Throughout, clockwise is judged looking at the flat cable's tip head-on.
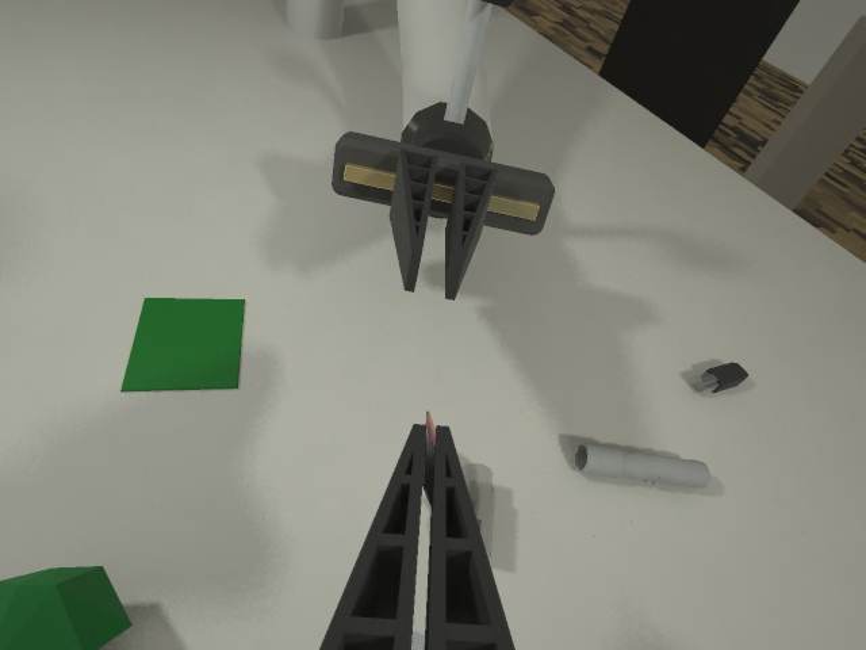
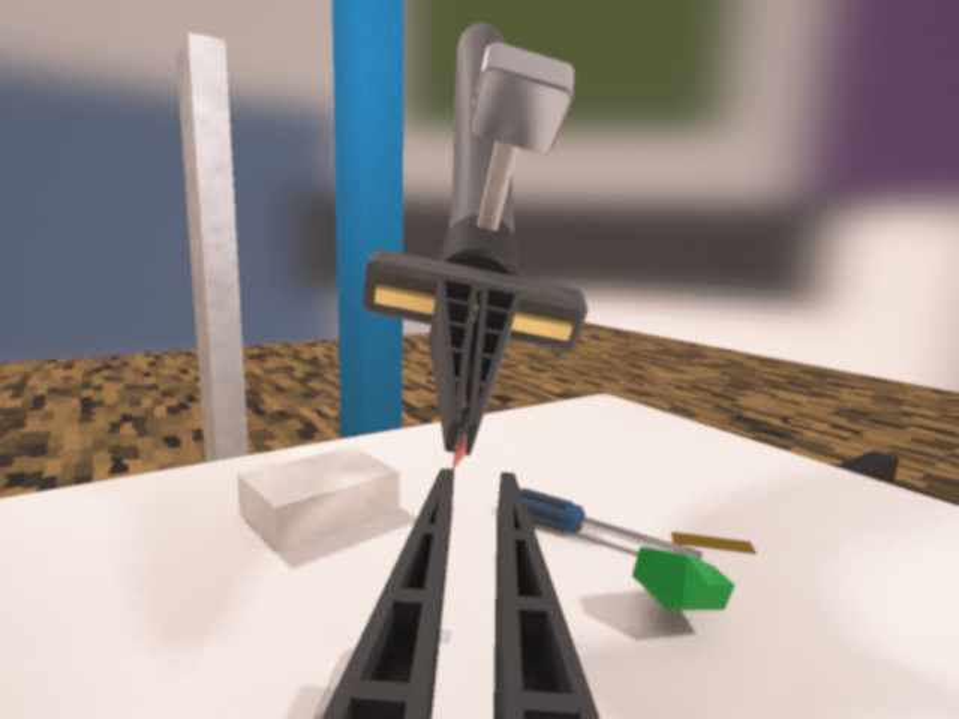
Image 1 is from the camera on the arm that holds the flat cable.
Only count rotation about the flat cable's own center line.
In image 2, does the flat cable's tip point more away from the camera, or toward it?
toward
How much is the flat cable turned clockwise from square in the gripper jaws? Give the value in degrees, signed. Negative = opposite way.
20
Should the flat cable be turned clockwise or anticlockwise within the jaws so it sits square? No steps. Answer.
anticlockwise
